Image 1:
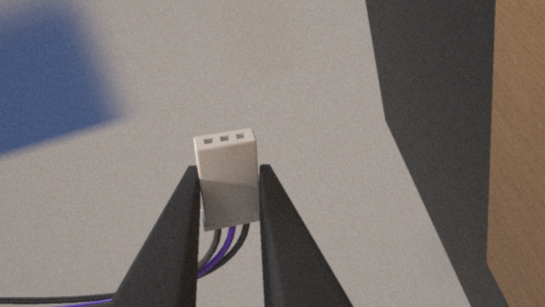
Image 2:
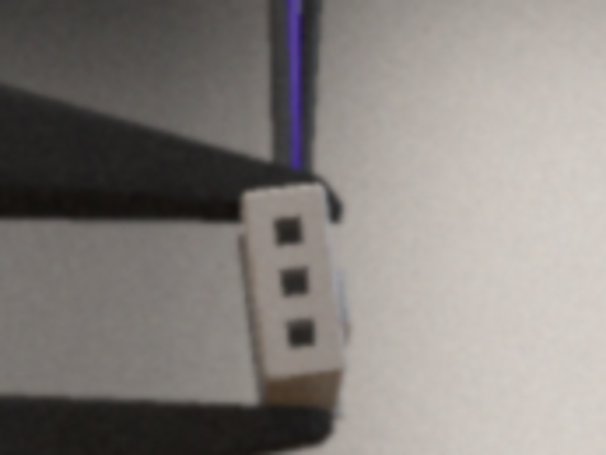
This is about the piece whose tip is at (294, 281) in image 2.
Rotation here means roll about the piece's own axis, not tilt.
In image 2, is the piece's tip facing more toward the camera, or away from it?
toward

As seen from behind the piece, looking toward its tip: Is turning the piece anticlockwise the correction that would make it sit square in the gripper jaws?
yes

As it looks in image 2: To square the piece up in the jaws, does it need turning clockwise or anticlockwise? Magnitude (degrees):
clockwise, 9°
